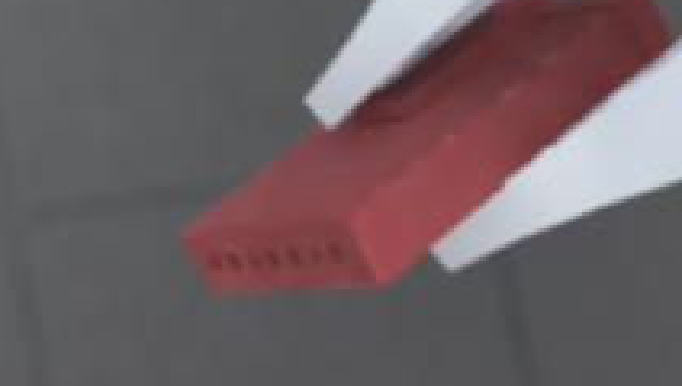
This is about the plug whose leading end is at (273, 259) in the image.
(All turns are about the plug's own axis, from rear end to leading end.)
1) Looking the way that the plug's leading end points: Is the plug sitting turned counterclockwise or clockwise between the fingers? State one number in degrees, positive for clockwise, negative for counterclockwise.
-20.0

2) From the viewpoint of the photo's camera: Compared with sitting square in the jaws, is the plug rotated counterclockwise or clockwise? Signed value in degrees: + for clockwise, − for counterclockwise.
20.0

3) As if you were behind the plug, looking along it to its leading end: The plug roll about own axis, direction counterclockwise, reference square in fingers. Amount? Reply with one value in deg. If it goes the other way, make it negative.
20.0

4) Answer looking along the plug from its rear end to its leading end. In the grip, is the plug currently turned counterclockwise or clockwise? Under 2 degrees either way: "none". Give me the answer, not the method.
Counterclockwise
